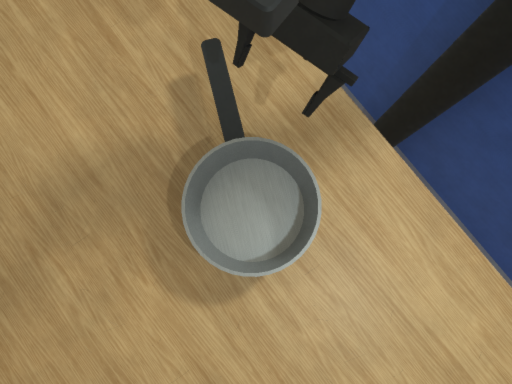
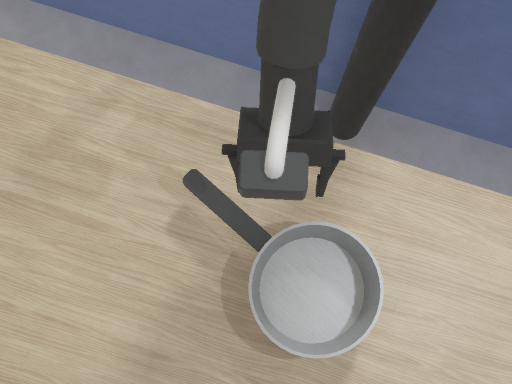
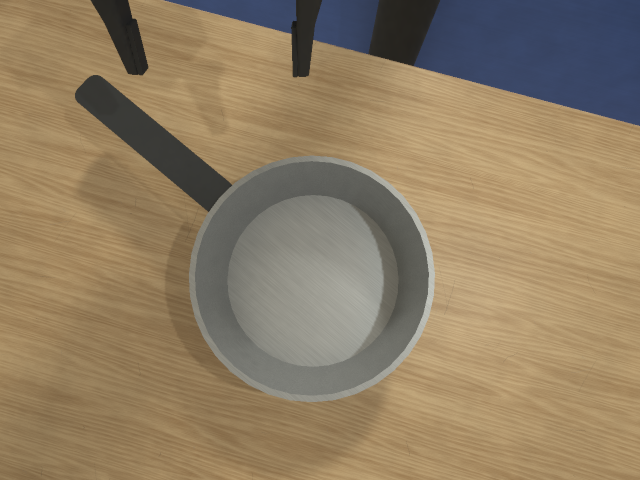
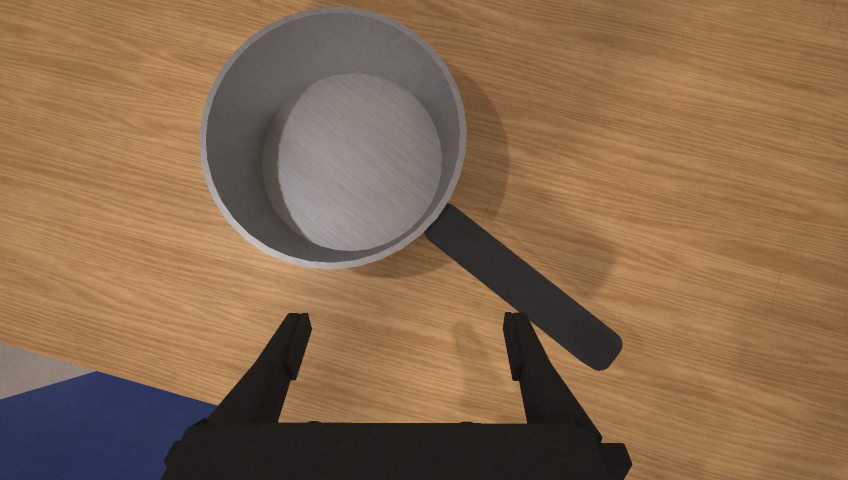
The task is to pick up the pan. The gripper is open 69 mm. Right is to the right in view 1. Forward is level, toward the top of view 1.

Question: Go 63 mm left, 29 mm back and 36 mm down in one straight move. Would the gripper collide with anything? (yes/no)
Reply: no
